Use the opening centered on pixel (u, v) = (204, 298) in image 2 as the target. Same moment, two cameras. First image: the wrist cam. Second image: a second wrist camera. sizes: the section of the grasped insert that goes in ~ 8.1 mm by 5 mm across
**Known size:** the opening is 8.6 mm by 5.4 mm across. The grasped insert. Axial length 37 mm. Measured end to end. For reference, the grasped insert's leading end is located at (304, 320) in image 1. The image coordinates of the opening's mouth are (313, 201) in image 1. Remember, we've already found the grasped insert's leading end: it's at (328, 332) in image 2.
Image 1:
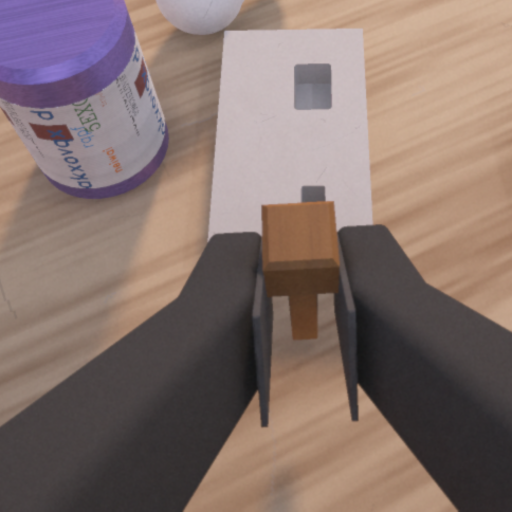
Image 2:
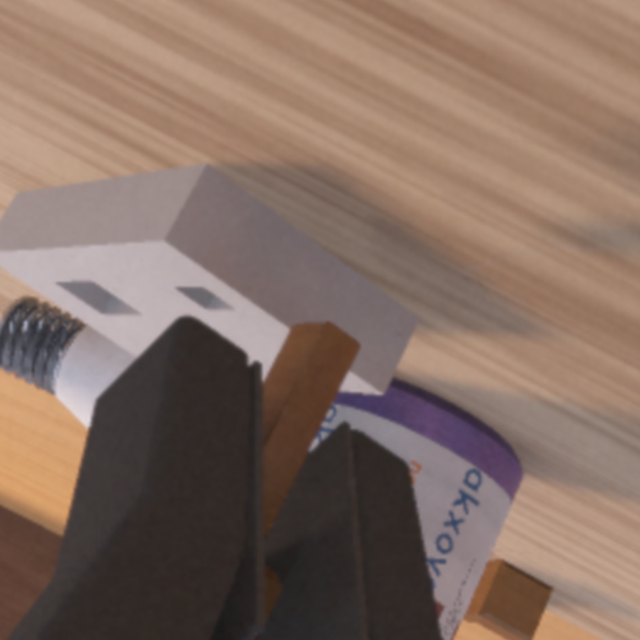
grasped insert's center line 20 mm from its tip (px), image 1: (301, 279)
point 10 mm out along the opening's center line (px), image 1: (312, 177)
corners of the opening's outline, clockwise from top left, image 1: (301, 185), (325, 185), (325, 218), (301, 218)
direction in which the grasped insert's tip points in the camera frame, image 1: [0.00, 0.48, 0.88]
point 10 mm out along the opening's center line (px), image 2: (167, 369)
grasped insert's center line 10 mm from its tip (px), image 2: (286, 413)
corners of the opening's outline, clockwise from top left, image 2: (173, 287), (204, 287), (237, 310), (205, 309)
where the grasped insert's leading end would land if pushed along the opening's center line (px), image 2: (340, 307)
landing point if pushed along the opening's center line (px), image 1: (304, 326)
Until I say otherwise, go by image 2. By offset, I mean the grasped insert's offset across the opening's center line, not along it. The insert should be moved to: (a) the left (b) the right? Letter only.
a
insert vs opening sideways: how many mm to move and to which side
14.5 mm, left
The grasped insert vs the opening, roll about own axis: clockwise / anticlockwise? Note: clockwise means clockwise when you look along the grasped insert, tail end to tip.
anticlockwise
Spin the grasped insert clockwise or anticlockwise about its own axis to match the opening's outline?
clockwise
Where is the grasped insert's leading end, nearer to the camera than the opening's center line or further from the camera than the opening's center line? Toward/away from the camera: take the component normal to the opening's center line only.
nearer
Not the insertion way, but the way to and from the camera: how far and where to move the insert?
25.5 mm farther from the camera
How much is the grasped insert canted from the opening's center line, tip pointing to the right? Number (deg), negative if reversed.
0.5
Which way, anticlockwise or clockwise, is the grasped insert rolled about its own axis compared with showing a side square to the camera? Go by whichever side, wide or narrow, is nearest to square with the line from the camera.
clockwise
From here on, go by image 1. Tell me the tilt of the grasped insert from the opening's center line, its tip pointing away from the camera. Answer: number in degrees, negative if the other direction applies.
0.9
